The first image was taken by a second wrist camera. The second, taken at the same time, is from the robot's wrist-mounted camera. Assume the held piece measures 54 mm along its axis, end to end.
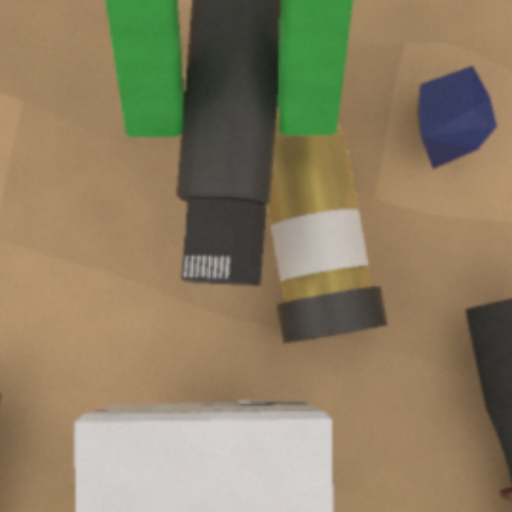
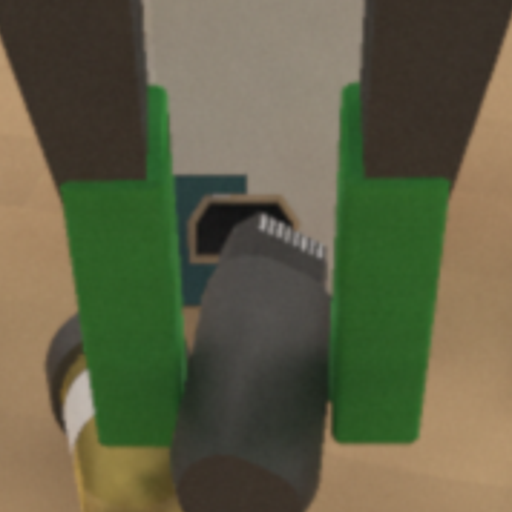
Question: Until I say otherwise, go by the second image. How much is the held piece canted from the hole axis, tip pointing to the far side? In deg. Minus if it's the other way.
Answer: 0
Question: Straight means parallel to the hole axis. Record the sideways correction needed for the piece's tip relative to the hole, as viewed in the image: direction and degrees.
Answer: Left, 5°
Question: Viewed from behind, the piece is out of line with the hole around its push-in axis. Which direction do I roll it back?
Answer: Counterclockwise
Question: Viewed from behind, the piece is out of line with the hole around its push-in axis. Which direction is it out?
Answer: Clockwise
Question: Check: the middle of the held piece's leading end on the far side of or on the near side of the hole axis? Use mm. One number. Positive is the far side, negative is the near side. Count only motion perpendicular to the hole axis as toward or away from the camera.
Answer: -7
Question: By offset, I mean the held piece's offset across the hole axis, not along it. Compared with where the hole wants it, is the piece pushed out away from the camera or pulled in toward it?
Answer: Pulled in
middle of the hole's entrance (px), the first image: [244, 404]
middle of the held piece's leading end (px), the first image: [216, 282]
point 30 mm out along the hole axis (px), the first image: [241, 232]
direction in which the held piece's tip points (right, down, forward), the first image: [-0.08, 1.00, -0.02]
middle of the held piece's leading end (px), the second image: [279, 253]
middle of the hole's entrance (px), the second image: [244, 228]
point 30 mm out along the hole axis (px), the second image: [244, 342]
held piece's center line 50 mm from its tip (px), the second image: [242, 480]
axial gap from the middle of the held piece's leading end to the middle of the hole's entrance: 21 mm
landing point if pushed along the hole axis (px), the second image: [276, 178]
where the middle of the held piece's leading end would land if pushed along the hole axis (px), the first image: [217, 405]
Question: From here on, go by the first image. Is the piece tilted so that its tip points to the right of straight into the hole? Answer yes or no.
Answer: no
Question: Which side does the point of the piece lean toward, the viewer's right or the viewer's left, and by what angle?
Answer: The viewer's left, 5°
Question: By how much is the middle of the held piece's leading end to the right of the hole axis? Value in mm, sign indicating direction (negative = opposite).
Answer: -4
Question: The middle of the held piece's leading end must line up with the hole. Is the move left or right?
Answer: right
